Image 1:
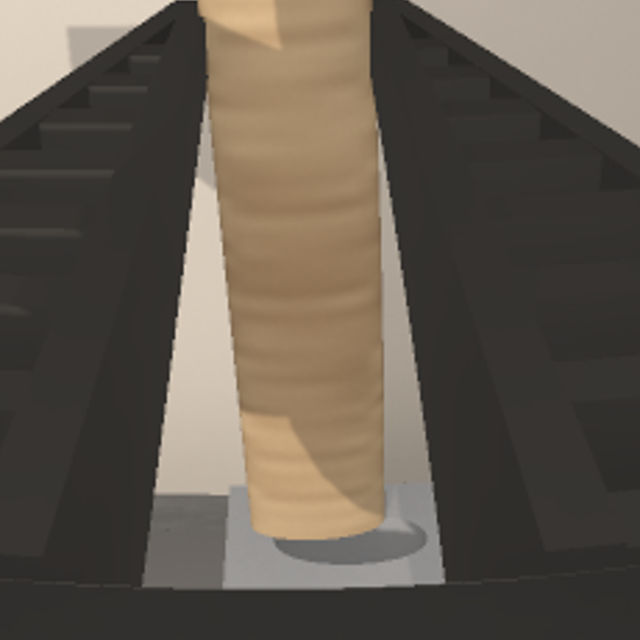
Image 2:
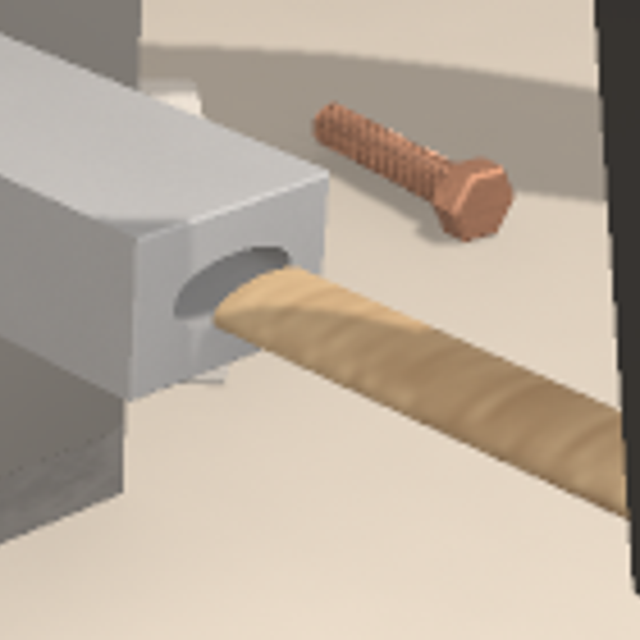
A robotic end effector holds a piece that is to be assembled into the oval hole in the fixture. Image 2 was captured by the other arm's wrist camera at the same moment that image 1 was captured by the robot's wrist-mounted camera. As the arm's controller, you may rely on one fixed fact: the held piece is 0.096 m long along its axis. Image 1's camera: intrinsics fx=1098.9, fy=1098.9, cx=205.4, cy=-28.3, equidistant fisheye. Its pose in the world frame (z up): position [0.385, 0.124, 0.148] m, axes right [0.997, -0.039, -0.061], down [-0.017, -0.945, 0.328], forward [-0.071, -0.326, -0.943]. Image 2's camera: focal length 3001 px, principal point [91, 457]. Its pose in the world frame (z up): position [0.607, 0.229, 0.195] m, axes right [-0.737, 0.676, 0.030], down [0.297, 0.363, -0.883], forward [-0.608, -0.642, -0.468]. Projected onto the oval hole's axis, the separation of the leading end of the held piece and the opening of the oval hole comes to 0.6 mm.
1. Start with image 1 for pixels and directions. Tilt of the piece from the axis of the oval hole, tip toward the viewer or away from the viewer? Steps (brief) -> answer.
Tip at [317, 522]
50 mm back along its center line: [295, 151]
If it were straight, that would be at [325, 157]
The difference has a component of 6.9 px away from the viewer
At about 5.09 px/mm, that's 6.9 / 5.09 = 1.4 mm
Its tail end leans asin(1.4 / 50) = 2° that way, so its tip points toward the viewer
Answer: toward
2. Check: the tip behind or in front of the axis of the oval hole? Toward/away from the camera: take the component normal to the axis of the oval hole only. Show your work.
Image 1: tip at [317, 522], oval hole at [351, 539]
Image 2: tip at [261, 298], oval hole at [233, 286]
Let g be the gap along the axis, d the offset away from image 1's camera, and s the offset to the right in image 1
s ≈ -4.0 mm
In image 1 it looks 1.9 mm out along the axis: 0.66 g + 0.75 d + 0.02 s = 1.9
In image 2 it looks -0.1 mm across the axis (down is positive): 0.88 d + 0.48 s = -0.1
Solving: g = 0.6 mm, d = 2.1 mm
Answer: behind
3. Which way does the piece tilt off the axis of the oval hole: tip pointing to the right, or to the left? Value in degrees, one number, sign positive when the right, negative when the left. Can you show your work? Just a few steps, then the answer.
Tip at [317, 522]
50 mm back along its center line: [295, 151]
If it were straight, that would be at [325, 157]
The difference has a component of 30.7 px to the left
At about 10.62 px/mm, that's 30.7 / 10.62 = 2.9 mm
Its tail end leans asin(2.9 / 50) = 3° that way, so its tip points to the right
Answer: 3
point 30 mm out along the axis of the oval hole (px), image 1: [361, 345]
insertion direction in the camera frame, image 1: [0.04, 0.94, 0.33]
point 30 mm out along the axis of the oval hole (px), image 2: [441, 382]
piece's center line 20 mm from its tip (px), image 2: [403, 363]
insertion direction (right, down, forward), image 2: [-0.68, -0.36, 0.64]
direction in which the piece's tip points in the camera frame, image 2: [-0.71, -0.37, 0.59]
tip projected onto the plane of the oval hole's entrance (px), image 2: [257, 296]
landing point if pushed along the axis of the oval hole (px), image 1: [317, 525]
